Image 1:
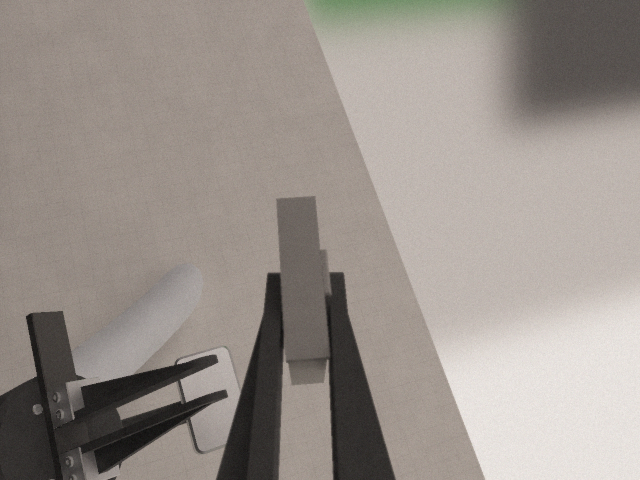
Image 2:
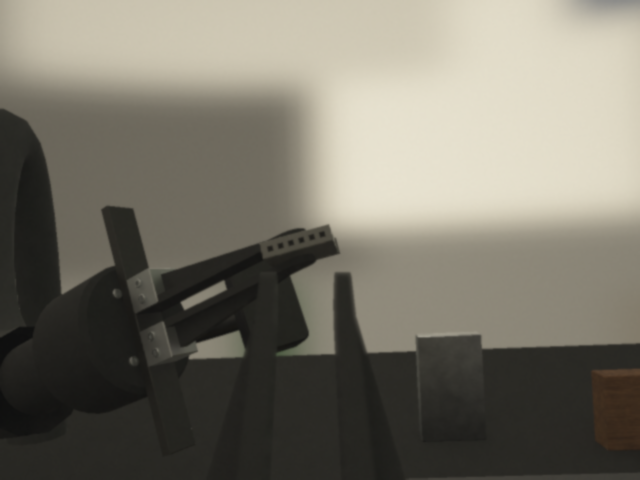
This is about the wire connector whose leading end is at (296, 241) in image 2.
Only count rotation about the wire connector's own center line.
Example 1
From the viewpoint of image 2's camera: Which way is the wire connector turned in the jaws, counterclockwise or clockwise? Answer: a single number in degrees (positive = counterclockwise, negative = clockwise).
-4
